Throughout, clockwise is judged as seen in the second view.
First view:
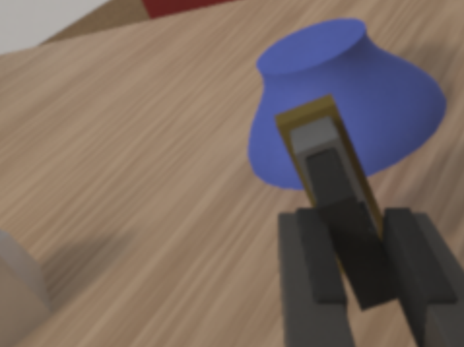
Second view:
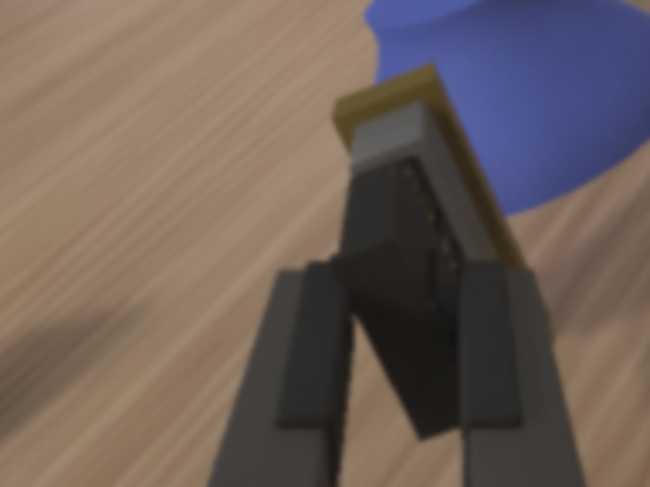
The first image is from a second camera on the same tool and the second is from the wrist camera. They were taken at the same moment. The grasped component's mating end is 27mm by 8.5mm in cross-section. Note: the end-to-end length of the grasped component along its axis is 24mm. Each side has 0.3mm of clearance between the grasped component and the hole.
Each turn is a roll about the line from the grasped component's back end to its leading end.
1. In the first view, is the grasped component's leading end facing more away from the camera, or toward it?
Away
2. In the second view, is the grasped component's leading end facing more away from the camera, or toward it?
Away
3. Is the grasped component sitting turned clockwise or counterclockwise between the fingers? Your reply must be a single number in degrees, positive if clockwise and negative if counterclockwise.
-23
